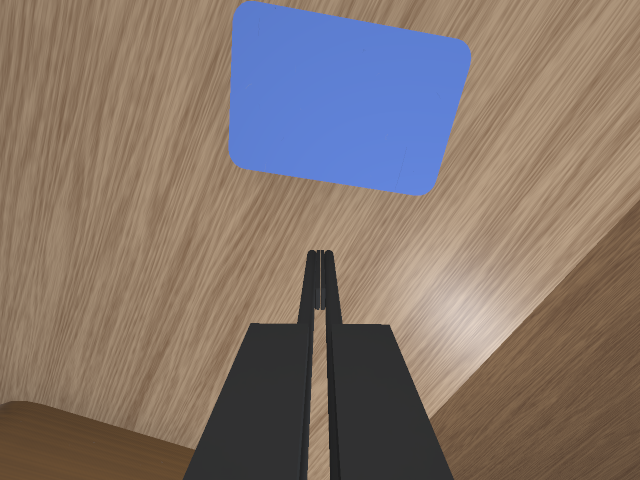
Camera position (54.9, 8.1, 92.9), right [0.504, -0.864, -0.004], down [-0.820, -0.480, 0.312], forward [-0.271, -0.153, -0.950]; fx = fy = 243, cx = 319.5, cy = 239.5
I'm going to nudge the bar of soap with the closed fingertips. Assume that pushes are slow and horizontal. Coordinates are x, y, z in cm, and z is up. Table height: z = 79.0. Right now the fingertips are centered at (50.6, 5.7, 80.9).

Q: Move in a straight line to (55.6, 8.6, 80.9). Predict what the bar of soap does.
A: It slides, and turns clockwise by about 5° (seen from above).

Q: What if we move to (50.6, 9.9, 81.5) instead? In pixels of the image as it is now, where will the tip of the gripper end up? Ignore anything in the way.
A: (245, 222)

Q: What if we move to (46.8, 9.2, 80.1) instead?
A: (236, 276)

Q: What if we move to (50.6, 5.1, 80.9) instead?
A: (329, 263)

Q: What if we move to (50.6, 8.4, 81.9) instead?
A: (271, 239)

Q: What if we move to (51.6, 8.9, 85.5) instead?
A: (250, 240)
